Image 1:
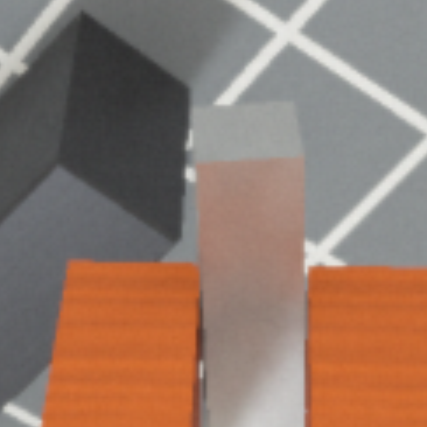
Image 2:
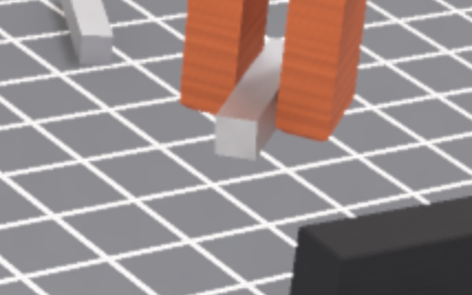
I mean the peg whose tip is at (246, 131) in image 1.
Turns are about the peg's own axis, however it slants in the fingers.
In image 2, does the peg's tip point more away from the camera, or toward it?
toward

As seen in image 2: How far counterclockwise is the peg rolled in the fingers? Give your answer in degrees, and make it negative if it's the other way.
5

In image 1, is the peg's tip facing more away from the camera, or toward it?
toward
